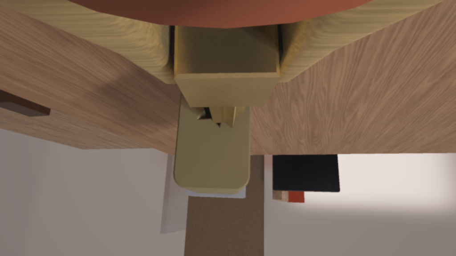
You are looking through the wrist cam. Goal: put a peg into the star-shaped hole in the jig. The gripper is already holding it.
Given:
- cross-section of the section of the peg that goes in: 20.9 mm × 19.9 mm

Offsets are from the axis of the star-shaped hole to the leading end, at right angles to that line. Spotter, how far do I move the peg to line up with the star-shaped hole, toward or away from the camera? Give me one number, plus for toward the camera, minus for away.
-6.9 mm
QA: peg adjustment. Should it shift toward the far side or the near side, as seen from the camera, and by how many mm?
Far side, 6.9 mm
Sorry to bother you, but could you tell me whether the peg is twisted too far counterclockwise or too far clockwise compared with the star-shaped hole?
Counterclockwise
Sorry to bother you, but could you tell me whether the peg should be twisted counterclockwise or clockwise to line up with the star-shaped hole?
Clockwise
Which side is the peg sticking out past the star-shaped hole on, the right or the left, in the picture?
right
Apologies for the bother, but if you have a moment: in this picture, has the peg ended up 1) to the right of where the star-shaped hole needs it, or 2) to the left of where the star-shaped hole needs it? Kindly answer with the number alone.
1
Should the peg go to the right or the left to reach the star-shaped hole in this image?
The left
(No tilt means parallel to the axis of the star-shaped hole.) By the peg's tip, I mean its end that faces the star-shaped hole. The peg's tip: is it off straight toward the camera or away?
Away, by 6°.
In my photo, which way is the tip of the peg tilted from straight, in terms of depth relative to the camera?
Away from the camera
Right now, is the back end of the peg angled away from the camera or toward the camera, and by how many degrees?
Toward the camera, 6 degrees
